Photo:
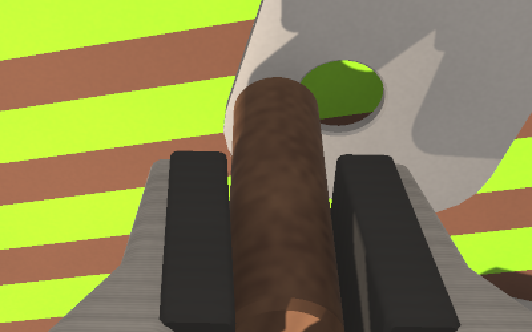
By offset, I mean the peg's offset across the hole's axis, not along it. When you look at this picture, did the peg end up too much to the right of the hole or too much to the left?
left
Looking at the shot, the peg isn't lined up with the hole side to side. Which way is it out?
Left
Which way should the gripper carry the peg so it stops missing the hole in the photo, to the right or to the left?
It should carry it to the right.
